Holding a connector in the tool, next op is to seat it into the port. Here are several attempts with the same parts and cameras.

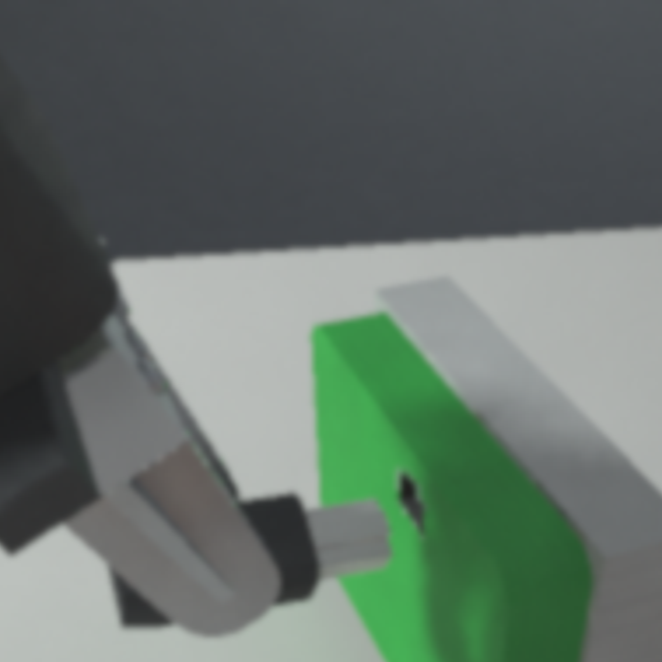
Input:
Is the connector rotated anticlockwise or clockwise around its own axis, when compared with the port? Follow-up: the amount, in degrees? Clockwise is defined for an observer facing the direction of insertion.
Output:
clockwise, 30°
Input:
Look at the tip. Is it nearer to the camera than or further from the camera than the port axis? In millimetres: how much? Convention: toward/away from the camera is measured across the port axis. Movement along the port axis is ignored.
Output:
nearer, 3.4 mm
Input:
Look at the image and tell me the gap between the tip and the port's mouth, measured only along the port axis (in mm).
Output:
8.3 mm

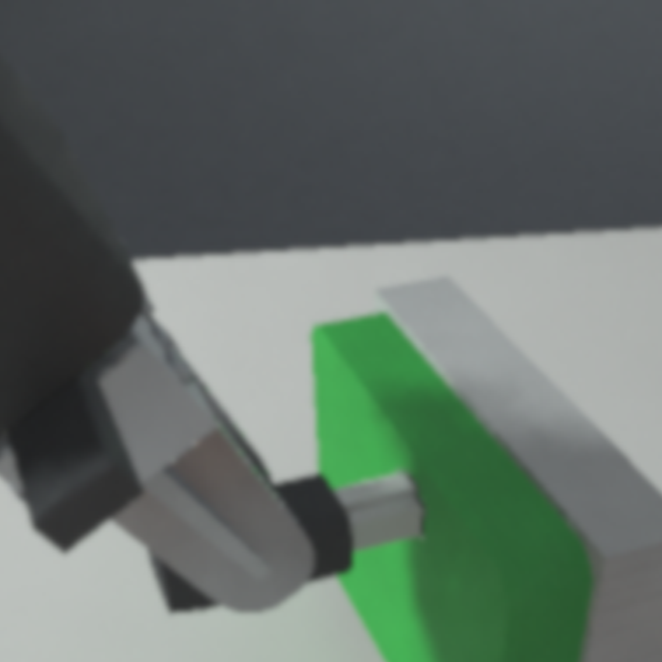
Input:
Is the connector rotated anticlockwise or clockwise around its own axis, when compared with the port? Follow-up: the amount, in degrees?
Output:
0°
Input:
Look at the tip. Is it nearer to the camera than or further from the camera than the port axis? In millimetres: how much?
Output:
further, 0.1 mm
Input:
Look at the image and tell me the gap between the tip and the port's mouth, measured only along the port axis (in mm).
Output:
0.2 mm

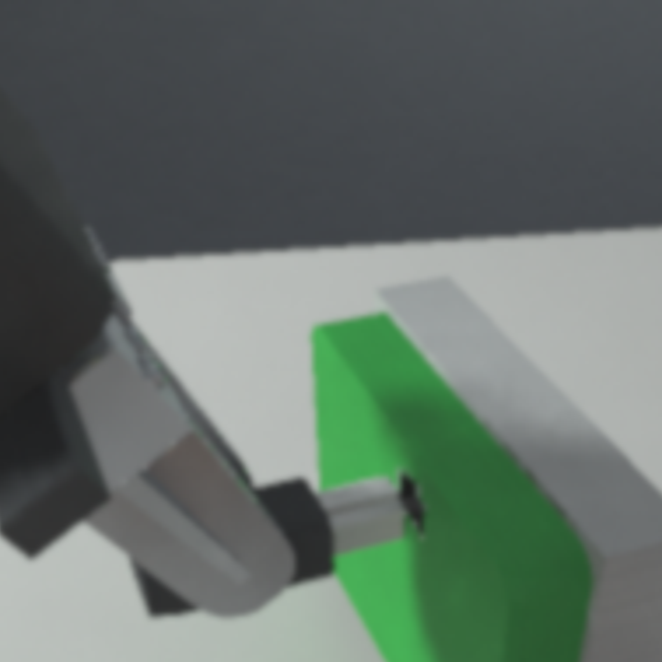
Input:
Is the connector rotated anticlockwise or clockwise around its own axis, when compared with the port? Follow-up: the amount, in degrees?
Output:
0°
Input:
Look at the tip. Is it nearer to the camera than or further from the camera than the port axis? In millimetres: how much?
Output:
0.0 mm
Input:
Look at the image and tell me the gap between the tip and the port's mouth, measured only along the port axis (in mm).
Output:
3.8 mm

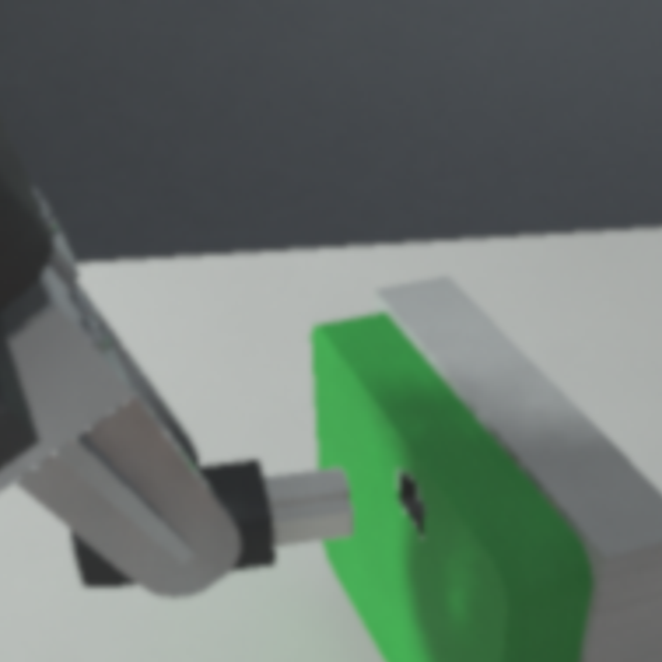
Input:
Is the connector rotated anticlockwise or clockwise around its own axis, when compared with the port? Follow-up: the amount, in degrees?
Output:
clockwise, 10°
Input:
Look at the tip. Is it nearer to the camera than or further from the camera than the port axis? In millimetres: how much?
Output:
nearer, 1.8 mm
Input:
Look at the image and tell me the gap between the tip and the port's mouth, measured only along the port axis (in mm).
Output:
12.8 mm

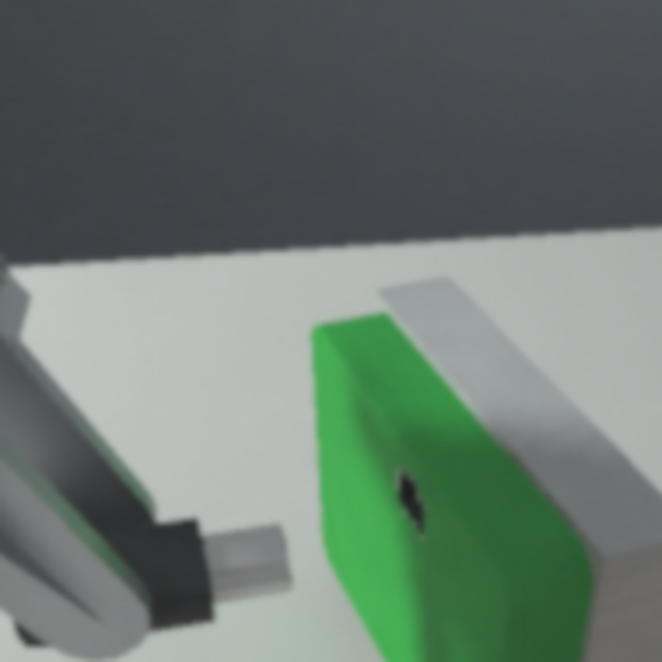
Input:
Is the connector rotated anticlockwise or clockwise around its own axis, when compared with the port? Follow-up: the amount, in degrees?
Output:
clockwise, 30°
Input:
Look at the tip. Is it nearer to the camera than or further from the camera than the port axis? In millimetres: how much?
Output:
further, 3.3 mm
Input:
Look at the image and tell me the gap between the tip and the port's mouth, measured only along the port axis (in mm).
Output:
25.6 mm
